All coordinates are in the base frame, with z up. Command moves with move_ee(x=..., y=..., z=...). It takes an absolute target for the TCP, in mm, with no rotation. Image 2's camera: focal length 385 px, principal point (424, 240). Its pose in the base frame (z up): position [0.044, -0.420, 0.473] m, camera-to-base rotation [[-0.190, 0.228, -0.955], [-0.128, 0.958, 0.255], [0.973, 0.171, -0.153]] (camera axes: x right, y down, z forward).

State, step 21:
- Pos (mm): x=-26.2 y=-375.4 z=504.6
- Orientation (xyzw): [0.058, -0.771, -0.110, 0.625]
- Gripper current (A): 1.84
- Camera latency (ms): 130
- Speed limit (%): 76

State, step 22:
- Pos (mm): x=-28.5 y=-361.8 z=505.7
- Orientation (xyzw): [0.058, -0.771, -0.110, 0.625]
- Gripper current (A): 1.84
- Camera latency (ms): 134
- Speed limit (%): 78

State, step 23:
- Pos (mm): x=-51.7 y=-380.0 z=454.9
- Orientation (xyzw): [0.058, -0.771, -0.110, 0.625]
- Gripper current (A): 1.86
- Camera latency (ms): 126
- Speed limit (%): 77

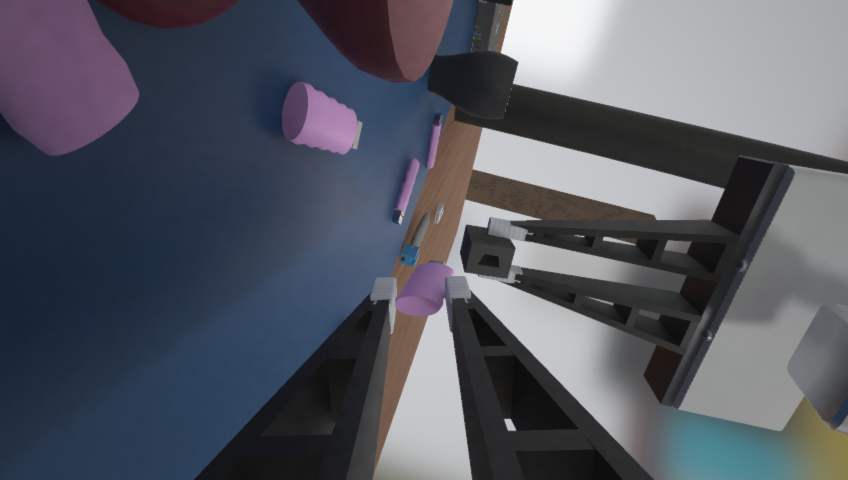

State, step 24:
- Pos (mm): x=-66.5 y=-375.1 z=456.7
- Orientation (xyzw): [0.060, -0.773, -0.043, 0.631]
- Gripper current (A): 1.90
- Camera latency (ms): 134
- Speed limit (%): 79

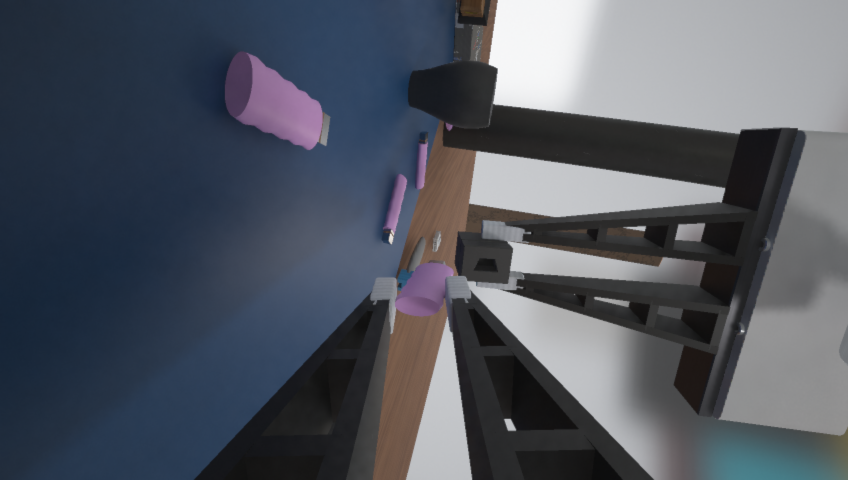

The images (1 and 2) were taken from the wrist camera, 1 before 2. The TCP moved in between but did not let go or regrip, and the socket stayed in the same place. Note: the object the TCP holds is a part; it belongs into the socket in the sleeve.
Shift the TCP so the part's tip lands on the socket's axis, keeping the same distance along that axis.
move_ee(x=-70.6, y=-376.6, z=475.9)
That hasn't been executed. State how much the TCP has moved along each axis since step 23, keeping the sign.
x=-14.8 y=4.9 z=1.8
